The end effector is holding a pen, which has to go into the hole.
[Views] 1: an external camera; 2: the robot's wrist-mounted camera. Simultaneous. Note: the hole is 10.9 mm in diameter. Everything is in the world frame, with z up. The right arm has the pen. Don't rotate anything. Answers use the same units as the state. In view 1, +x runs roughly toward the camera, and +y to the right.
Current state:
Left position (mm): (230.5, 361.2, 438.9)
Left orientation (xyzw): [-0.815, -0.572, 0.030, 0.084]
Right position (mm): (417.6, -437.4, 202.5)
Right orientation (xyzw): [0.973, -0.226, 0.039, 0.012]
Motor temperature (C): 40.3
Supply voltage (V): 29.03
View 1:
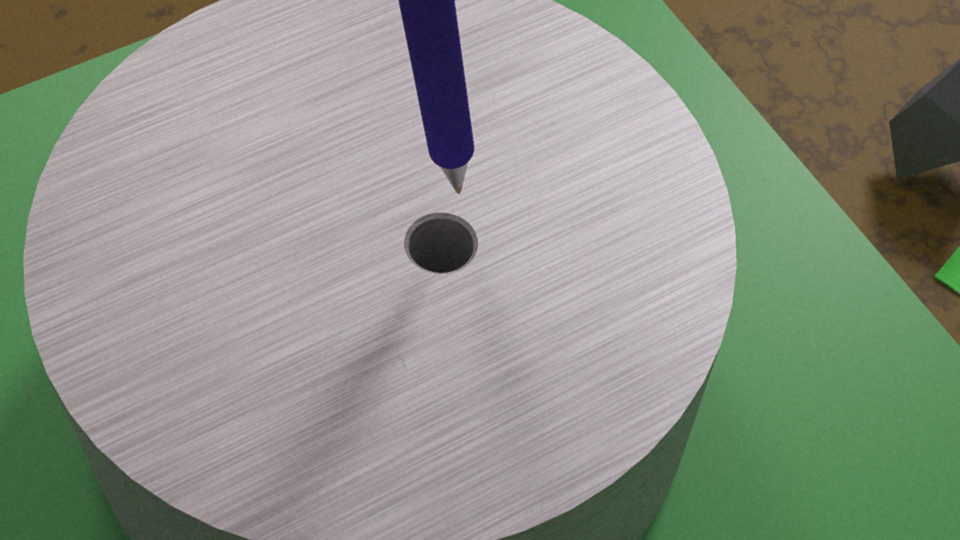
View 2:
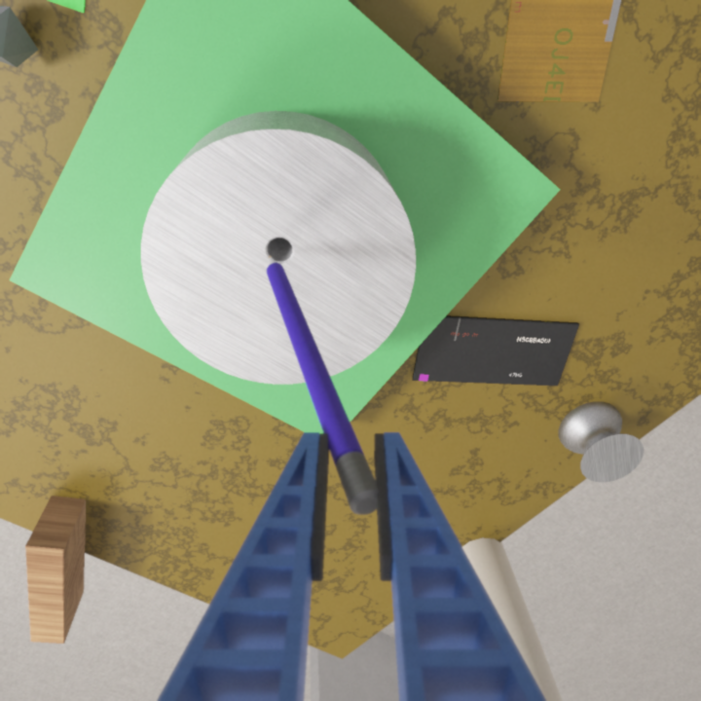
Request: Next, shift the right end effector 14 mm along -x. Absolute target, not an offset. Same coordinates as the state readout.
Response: (403.6, -437.4, 202.5)
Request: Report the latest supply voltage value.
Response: 29.03 V
